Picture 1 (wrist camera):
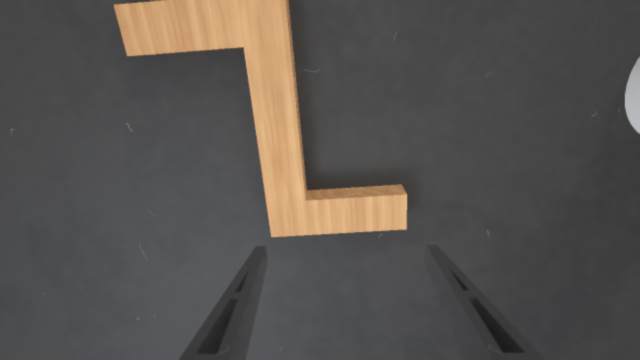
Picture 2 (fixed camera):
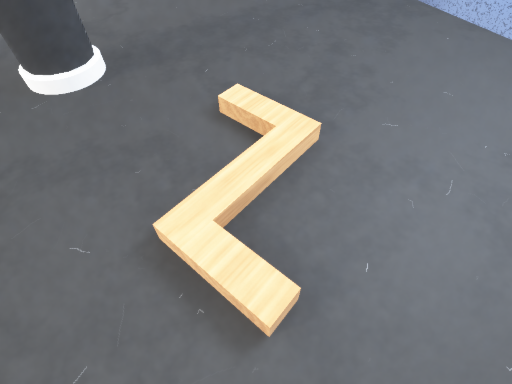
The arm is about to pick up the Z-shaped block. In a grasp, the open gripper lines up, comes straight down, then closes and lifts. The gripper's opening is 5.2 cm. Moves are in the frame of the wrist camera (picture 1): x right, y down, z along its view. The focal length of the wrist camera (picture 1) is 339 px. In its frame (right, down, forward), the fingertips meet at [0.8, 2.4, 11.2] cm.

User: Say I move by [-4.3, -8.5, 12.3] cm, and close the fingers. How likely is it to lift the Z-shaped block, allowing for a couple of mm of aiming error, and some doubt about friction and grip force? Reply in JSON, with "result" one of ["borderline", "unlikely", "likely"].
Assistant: {"result": "likely"}

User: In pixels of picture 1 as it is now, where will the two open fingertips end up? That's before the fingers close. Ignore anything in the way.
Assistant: [233, 93] and [308, 92]

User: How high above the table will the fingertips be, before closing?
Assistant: 0.6 cm
